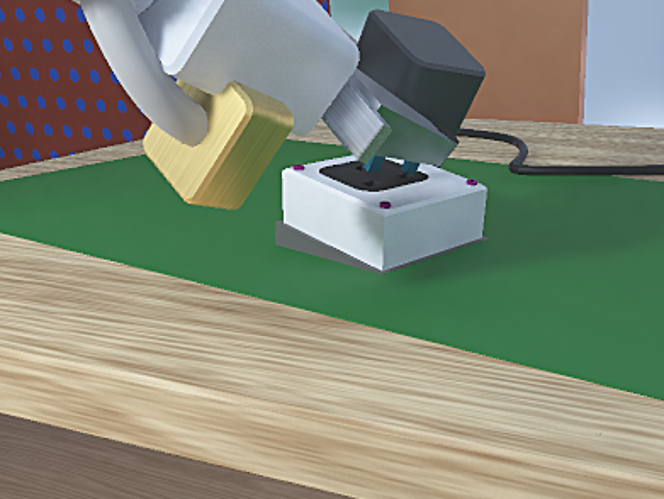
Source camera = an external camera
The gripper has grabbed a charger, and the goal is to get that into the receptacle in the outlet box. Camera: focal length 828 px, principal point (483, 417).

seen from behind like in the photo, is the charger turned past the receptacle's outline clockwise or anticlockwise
clockwise
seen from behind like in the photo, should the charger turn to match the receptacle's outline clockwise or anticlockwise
anticlockwise
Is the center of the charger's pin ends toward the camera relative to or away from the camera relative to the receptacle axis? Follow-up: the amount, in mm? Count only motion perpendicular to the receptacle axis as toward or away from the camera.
Can't tell exactly from this view: probably between 9 mm toward and 2 mm away. A closer look or another angle would help.
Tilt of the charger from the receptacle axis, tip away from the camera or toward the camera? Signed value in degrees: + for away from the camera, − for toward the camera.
11
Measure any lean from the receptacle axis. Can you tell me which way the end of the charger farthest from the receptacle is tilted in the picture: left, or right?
Right
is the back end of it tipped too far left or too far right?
right
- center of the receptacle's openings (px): (374, 173)
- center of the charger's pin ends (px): (379, 158)
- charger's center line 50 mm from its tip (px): (421, 60)
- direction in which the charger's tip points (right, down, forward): [-0.44, 0.66, 0.61]
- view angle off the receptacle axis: 72 degrees
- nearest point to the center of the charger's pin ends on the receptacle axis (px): (375, 156)
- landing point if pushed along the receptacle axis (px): (378, 175)
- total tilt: 22 degrees
